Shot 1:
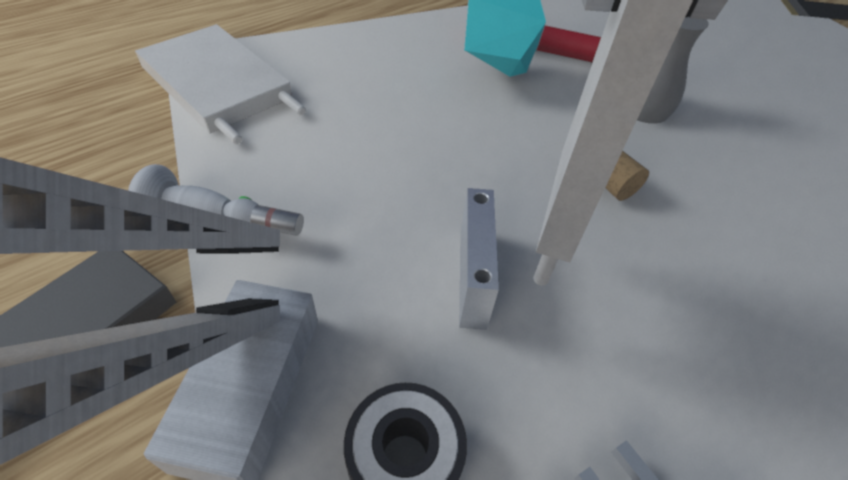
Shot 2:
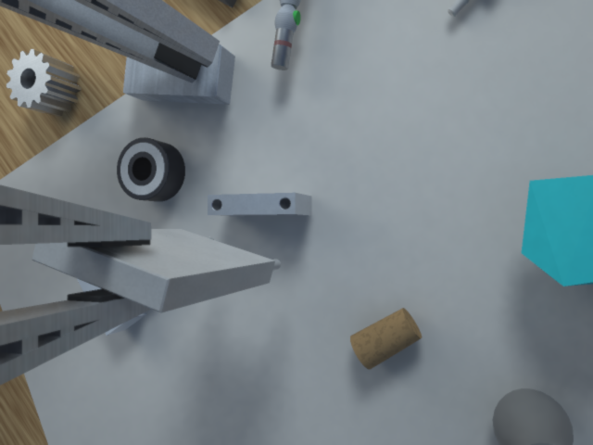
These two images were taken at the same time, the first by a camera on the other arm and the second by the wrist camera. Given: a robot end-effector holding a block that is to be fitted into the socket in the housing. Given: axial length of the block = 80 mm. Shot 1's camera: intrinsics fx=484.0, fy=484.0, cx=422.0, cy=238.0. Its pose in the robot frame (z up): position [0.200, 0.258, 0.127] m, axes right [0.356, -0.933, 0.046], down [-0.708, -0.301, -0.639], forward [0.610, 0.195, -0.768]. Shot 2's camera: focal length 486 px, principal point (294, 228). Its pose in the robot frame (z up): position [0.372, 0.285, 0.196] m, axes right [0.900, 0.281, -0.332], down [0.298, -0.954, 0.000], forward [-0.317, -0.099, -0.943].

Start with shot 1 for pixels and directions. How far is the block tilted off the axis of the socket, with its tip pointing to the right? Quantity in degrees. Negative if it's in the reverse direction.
0
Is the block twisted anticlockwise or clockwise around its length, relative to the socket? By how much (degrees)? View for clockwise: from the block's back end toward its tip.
Clockwise, 16 deg
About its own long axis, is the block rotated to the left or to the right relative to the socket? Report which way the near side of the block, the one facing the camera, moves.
Left
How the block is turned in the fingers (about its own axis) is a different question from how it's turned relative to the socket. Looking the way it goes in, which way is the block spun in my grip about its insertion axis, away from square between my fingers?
Clockwise
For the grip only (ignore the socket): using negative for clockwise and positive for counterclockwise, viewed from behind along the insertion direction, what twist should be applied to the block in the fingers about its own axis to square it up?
16°
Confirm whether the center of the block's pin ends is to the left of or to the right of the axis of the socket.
Right
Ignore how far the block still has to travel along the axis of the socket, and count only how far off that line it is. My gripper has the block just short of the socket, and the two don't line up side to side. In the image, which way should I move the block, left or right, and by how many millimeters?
Left, 19.0 mm
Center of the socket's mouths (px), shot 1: (481, 234)
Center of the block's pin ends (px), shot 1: (550, 240)
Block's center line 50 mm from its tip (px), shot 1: (611, 84)
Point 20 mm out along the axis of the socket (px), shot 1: (492, 184)
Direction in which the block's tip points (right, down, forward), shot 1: [-0.05, 0.64, 0.77]
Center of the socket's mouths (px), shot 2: (250, 204)
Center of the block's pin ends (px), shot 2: (242, 252)
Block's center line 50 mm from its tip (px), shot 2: (169, 260)
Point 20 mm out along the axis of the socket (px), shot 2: (226, 201)
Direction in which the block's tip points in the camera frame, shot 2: [0.33, 0.00, 0.94]
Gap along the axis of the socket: 2.1 mm
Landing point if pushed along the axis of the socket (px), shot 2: (245, 252)
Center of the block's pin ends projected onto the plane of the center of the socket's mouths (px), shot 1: (548, 245)
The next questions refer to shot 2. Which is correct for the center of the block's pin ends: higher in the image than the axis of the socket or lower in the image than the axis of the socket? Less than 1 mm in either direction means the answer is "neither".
Lower
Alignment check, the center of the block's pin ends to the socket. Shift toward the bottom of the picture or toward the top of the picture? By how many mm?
Up, 19.1 mm
